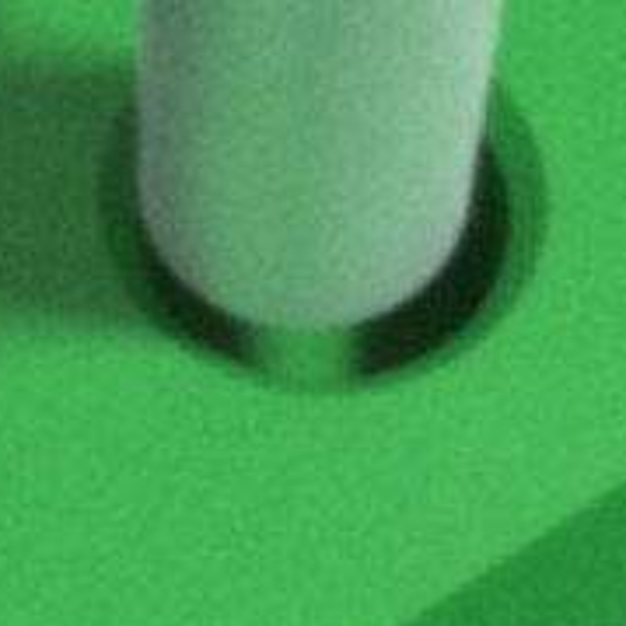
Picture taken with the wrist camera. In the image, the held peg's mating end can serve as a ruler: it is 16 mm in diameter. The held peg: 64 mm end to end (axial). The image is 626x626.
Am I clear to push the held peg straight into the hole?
Yes. It's lined up and straight, so guide it straight in.
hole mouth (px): [323, 195]
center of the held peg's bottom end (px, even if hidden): [302, 206]
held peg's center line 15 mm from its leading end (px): [316, 20]
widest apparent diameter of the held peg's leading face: 242 px
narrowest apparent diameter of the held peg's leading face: 209 px
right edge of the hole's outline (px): [514, 210]
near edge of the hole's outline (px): [309, 364]
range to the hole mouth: 15.2 cm
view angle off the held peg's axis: 33 degrees
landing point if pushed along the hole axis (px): [301, 207]
